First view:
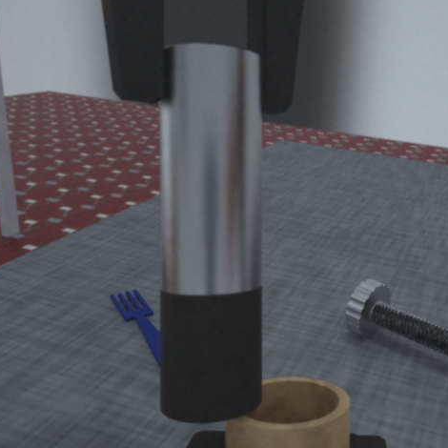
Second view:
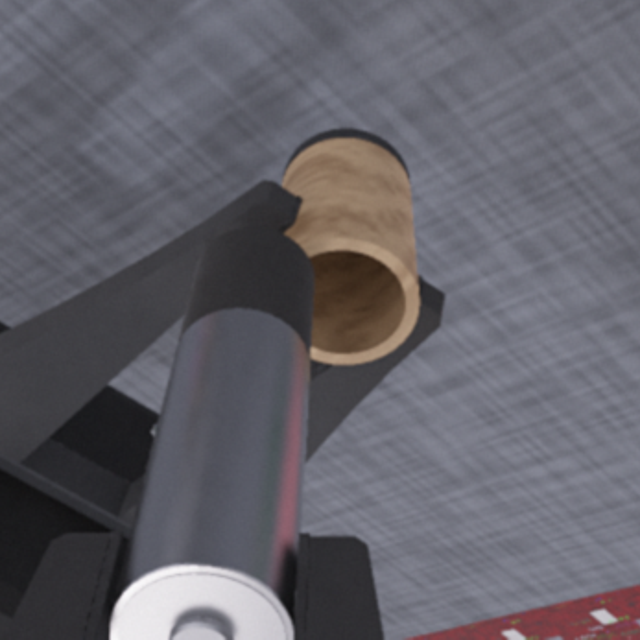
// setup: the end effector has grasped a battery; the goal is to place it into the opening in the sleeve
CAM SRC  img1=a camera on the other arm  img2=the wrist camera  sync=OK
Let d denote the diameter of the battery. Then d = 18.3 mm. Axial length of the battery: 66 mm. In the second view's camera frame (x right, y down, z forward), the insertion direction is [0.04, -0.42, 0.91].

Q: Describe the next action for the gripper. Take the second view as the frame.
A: Tilt the battery's back end 3 degrees away from the camera, pivoting on its tip. Shift the battery 13.8 mm right and 3.7 mm away from the camera. Then guide it straight in.
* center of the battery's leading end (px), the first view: (212, 404)
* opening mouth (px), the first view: (288, 400)
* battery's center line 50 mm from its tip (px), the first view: (211, 136)
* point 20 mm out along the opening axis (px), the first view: (289, 298)
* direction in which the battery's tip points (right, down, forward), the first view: [0.00, 1.00, 0.01]
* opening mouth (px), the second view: (342, 303)
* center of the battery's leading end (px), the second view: (255, 277)
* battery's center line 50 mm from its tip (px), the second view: (218, 522)
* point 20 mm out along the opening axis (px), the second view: (339, 390)
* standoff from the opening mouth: 0.6 mm
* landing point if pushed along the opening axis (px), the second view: (255, 275)
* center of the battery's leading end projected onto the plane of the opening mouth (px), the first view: (212, 407)
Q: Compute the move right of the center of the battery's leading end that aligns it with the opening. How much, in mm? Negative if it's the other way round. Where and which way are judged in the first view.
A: +14.2
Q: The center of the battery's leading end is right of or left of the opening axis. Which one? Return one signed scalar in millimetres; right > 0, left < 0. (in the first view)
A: -14.2
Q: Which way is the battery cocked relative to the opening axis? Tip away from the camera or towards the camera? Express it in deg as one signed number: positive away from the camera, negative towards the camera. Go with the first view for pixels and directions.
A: -3
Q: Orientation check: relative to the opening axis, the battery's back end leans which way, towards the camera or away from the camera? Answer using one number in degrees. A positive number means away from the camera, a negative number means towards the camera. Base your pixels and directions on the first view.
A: +3
